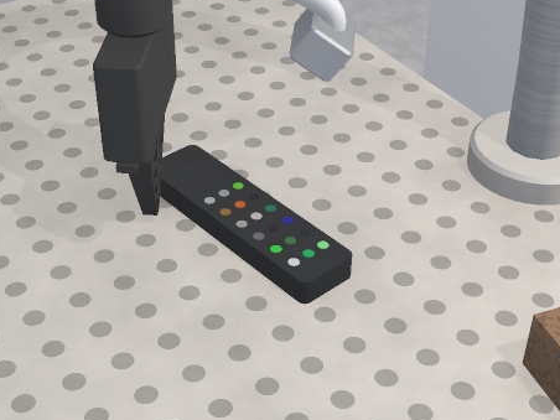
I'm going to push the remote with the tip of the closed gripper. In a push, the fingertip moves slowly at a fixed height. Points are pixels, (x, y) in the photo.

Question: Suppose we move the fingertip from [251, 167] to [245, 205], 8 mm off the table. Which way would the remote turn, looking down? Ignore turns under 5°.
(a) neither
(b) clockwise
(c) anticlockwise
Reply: c
